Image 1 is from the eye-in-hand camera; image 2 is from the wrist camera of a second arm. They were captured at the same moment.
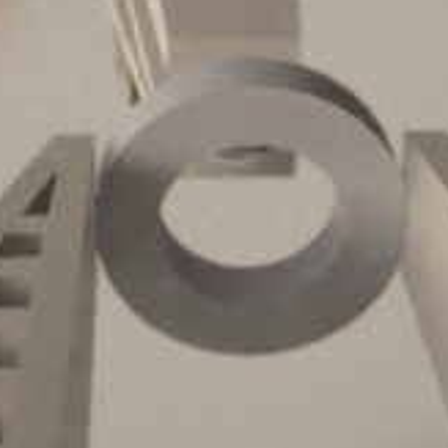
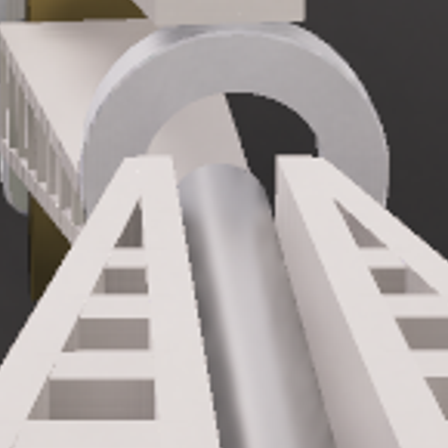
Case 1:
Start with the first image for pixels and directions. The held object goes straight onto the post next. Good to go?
Yes. It's lined up and straight, so push it straight on.
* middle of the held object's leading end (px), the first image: [246, 191]
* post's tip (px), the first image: [235, 138]
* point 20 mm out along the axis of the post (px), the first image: [253, 261]
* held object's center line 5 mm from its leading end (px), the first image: [250, 222]
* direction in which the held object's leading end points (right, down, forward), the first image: [0.01, -0.38, 0.93]
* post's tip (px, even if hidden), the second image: [217, 201]
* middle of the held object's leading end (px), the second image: [234, 179]
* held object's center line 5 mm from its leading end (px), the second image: [229, 158]
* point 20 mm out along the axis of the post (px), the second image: [201, 117]
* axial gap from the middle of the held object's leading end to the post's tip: 6.2 mm
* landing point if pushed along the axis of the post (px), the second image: [241, 208]
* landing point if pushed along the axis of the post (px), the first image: [241, 157]
